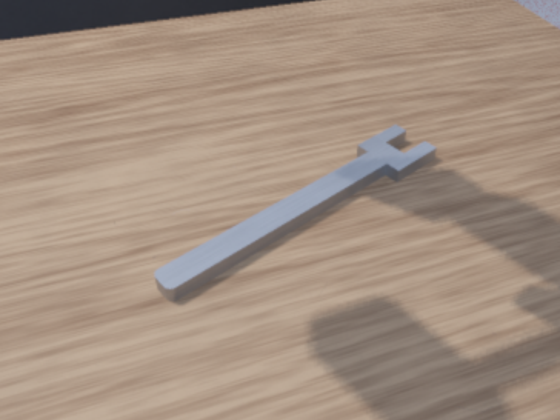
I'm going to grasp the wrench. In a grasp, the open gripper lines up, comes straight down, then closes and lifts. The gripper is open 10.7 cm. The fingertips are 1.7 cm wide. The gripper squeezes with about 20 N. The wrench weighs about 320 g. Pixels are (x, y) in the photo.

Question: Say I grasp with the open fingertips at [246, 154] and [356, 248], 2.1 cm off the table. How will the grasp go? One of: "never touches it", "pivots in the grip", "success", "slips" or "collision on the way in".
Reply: never touches it
